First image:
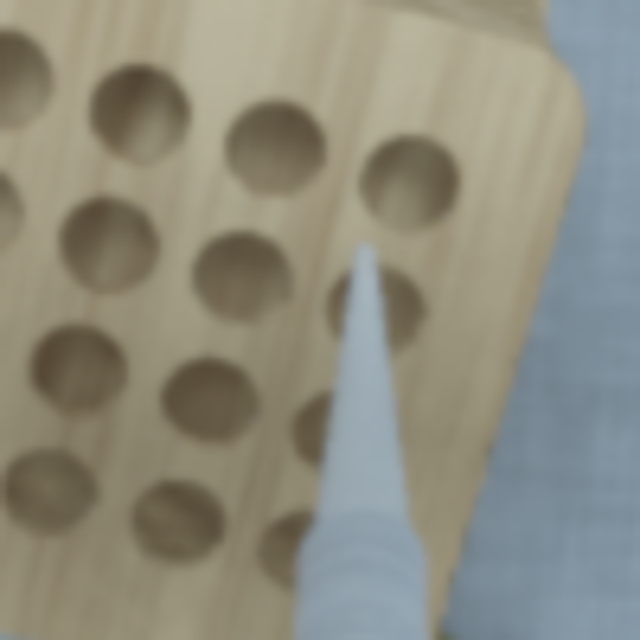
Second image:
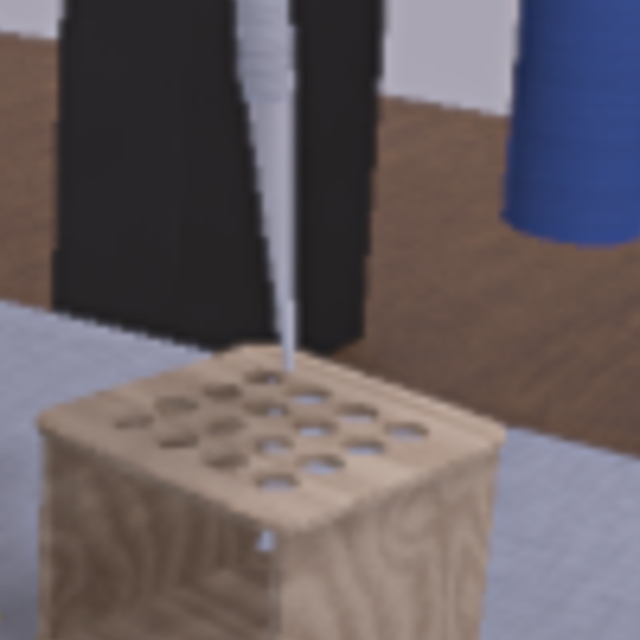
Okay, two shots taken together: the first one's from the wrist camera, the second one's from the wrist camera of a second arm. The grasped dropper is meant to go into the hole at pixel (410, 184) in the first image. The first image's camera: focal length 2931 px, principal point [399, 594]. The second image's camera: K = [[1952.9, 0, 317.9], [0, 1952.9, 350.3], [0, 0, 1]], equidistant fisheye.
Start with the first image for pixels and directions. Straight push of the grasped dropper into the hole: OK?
No. Tilt the grasped dropper's rear end 9 degrees closer to the camera, pivoting on its leading end. Move the grasped dropper 4 mm right. Then guide it straight in.
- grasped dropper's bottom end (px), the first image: [365, 252]
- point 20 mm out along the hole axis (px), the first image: [417, 251]
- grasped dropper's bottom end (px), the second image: [289, 370]
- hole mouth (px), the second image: [274, 480]
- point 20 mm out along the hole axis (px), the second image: [280, 372]
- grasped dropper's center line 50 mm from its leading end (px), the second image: [267, 81]
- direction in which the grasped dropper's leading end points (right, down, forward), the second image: [0.07, 0.97, 0.25]
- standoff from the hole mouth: 19 mm
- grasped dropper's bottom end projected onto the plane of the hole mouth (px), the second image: [283, 472]
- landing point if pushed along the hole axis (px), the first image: [361, 188]
